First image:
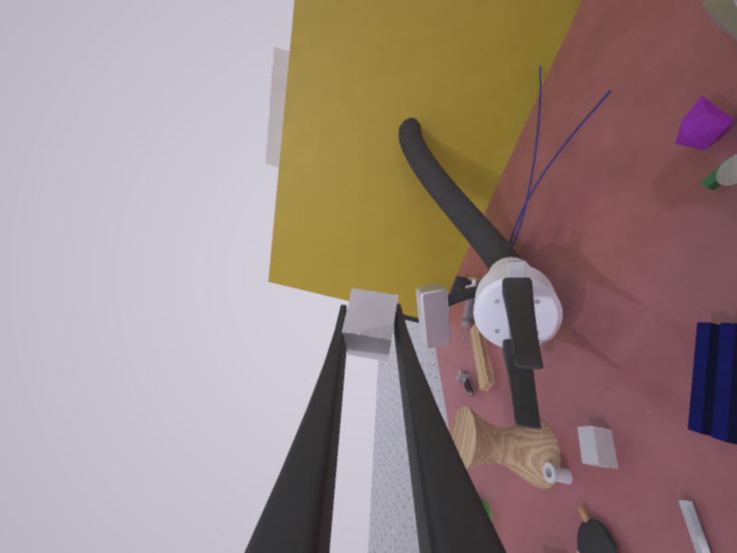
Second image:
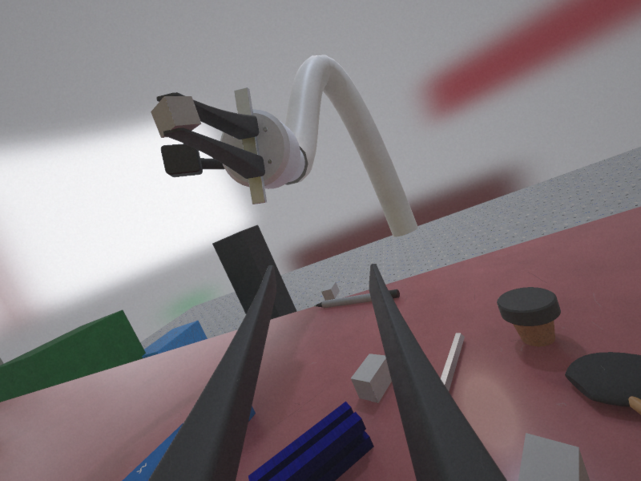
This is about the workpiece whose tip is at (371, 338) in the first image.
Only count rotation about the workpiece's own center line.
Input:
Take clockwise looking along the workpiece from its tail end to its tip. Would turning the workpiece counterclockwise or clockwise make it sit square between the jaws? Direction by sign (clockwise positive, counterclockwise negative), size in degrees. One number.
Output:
-11

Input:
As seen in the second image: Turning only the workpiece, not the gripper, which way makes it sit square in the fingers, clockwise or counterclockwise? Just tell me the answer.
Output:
clockwise

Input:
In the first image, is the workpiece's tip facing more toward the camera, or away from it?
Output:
away

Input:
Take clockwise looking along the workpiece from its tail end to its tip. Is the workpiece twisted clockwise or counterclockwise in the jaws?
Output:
clockwise
